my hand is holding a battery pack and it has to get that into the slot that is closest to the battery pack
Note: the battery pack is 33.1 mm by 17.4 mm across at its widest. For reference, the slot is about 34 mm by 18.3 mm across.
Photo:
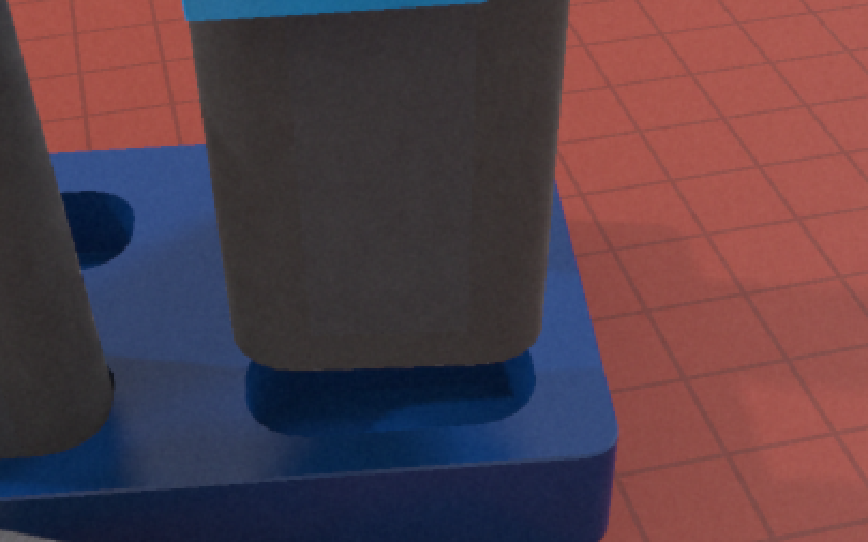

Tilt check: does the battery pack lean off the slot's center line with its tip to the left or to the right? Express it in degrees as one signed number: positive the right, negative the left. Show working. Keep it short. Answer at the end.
Tip at [387, 316]
30 mm back along its center line: [380, 58]
If it were straight, that would be at [372, 57]
The difference has a component of 8.1 px to the right
At about 11.03 px/mm, that's 8.1 / 11.03 = 0.7 mm
Its rear end leans asin(0.7 / 30) = 1° that way, so its tip points to the left
Answer: -1
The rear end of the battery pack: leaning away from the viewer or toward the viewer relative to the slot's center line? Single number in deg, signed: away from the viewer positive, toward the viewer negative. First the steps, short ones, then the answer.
Tip at [387, 316]
30 mm back along its center line: [380, 58]
If it were straight, that would be at [372, 57]
The difference has a component of 1.6 px toward the viewer
At about 5.57 px/mm, that's 1.6 / 5.57 = 0.3 mm
Its rear end leans asin(0.3 / 30) = 1° that way, so its tip points away from the viewer
Answer: -1
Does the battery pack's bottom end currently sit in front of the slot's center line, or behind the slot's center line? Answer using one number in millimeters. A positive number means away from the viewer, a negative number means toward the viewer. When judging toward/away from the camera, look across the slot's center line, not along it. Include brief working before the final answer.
Tip at [387, 316], slot at [390, 376]
Gap along the axis ≈ 13.2 mm
Pushed straight in, it lands at [392, 406]
Its miss has a component of 29.4 px toward the viewer
Scale that way ≈ 5.8 px/mm
Offset = 29.4 / 5.8 = 5.1 mm
Answer: -5.1
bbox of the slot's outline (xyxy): [245, 322, 535, 436]
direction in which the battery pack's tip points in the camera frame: [-0.01, 0.66, 0.75]
